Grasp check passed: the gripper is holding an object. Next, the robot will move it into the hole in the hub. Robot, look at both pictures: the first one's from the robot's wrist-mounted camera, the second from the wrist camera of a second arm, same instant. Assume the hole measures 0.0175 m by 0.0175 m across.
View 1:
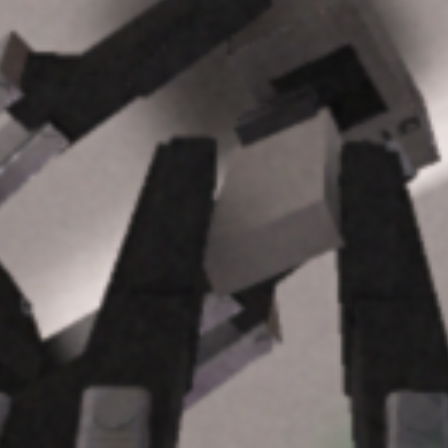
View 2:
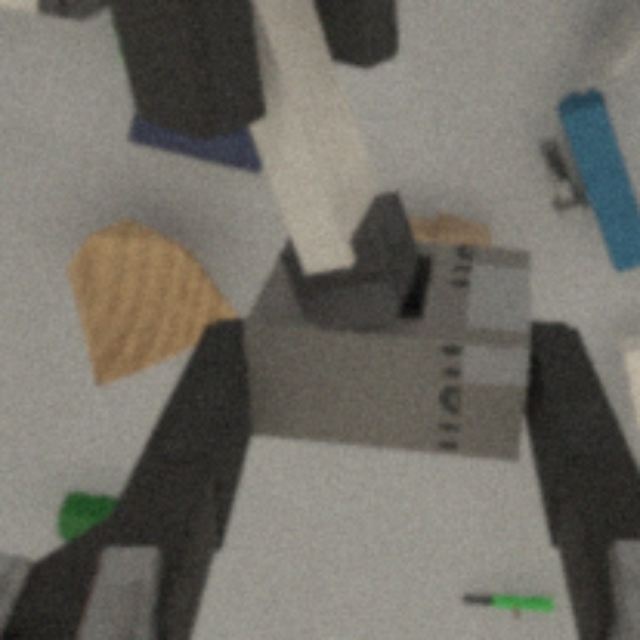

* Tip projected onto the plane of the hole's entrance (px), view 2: (371, 316)
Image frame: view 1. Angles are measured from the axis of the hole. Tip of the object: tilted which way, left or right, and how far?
3° to the right
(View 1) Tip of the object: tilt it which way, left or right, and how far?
3° to the left
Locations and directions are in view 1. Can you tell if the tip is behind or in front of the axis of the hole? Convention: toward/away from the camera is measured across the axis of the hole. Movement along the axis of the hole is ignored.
Behind
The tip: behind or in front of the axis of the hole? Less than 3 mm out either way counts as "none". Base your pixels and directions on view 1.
Behind
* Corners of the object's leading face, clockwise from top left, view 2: (349, 291), (411, 280), (396, 319), (328, 330)
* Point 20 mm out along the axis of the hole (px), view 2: (375, 178)
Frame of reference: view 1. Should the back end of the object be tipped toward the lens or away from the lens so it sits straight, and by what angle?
Away from the lens, 19°
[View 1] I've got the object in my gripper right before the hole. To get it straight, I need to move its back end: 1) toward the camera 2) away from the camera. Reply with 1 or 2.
2
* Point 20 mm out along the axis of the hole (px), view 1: (337, 157)
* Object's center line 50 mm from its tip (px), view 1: (274, 224)
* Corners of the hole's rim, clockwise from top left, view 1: (272, 82), (349, 45), (386, 109), (311, 144)
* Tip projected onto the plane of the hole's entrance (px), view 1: (292, 119)
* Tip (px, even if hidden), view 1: (292, 125)
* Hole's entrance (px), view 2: (375, 281)
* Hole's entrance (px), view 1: (330, 96)
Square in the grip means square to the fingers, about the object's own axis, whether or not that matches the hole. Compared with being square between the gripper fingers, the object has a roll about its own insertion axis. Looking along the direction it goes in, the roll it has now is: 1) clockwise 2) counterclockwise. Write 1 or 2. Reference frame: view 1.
2
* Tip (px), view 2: (371, 304)
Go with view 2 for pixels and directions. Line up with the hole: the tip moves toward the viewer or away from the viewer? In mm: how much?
Away, 9.5 mm
